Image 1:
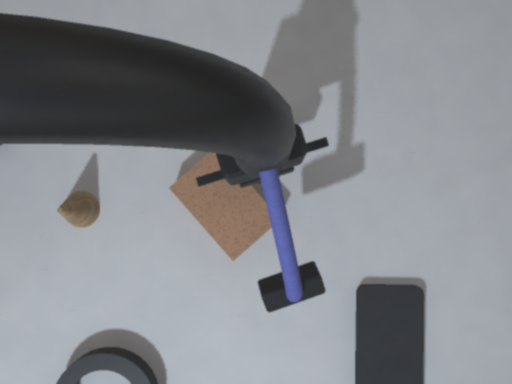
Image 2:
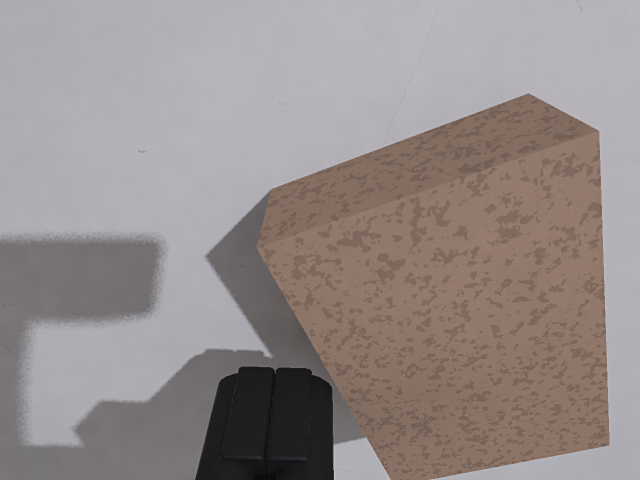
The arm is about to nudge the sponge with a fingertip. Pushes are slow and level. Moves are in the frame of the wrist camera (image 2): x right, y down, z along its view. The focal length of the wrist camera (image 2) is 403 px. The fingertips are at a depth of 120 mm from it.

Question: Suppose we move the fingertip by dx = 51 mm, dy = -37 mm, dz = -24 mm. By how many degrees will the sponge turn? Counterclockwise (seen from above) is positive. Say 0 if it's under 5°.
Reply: -36

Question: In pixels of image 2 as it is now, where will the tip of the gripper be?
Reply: (480, 276)

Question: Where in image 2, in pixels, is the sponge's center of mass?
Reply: (449, 324)

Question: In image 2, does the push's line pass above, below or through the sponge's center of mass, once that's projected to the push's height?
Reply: Above it

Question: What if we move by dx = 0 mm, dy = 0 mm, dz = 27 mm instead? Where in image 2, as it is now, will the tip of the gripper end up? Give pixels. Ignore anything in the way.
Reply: (284, 365)

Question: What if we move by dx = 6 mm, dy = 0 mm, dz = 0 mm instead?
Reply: (296, 393)

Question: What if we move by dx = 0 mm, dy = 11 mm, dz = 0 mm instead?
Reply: (276, 432)
